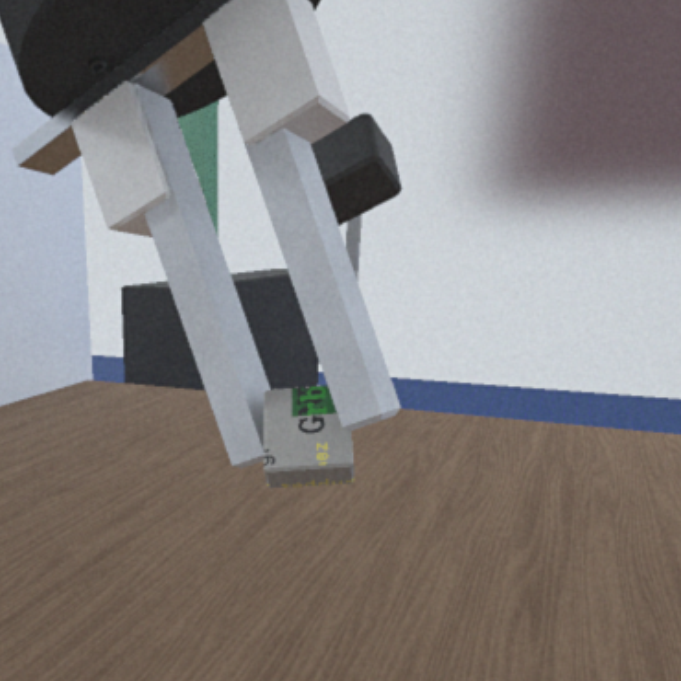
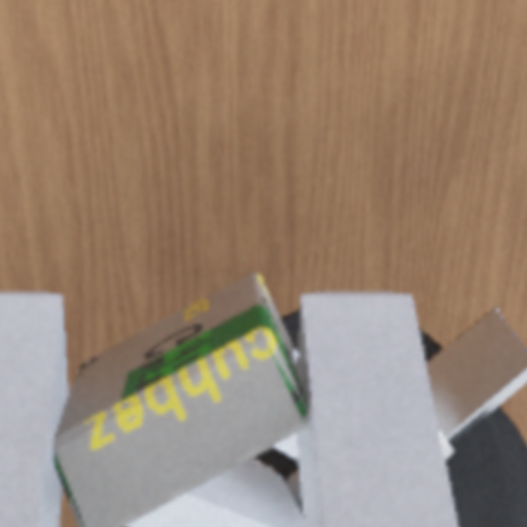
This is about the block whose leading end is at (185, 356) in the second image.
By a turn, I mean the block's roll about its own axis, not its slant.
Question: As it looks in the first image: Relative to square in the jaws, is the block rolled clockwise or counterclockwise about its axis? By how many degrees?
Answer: 26 degrees clockwise
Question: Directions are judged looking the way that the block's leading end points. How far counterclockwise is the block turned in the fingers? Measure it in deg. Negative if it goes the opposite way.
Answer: 26
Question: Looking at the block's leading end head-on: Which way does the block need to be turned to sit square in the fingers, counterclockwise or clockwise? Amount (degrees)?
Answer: 26 degrees counterclockwise
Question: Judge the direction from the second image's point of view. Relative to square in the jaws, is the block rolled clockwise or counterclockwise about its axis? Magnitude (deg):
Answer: 26 degrees counterclockwise
